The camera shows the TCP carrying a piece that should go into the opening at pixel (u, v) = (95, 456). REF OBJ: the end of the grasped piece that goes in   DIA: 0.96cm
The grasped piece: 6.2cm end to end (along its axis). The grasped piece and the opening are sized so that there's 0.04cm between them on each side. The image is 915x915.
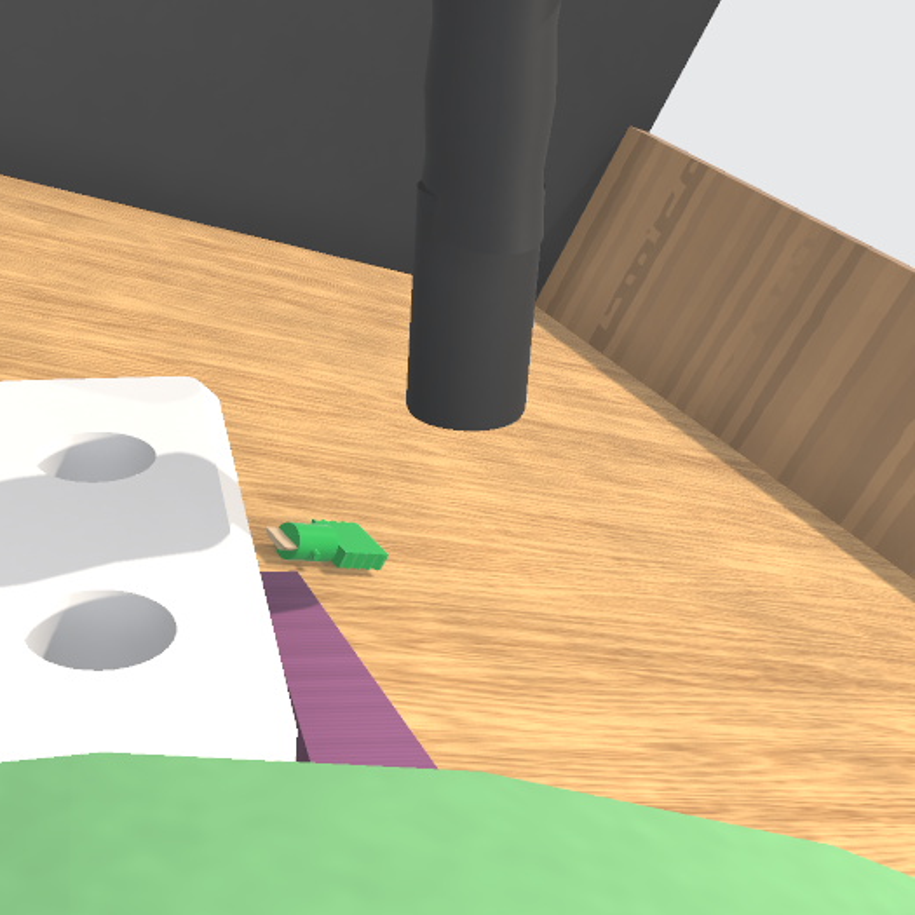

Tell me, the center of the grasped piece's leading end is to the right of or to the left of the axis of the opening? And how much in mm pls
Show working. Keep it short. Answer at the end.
Tip at (464, 409), opening at (95, 456)
Gap along the axis ≈ 3.7 mm
Pushed straight in, it lands at (460, 450)
Its miss has a component of 365.1 px right
Scale that way ≈ 11.87 px/mm
Offset = 365.1 / 11.87 = 30.8 mm
Answer: 30.8 mm right
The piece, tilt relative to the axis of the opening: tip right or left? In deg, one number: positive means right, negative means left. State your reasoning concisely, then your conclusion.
Tip at (464, 409)
30 mm back along its center line: (491, 34)
If it were straight, that would be at (501, 34)
The difference has a component of 10.2 px left
At about 13.9 px/mm, that's 10.2 / 13.9 = 0.7 mm
Its back end leans asin(0.7 / 30) = 1° that way, so its tip points right
Answer: +1
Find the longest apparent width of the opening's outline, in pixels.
121
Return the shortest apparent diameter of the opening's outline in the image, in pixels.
50
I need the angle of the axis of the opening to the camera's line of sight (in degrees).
66
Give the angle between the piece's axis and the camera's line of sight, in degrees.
68
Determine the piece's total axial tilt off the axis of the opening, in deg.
1
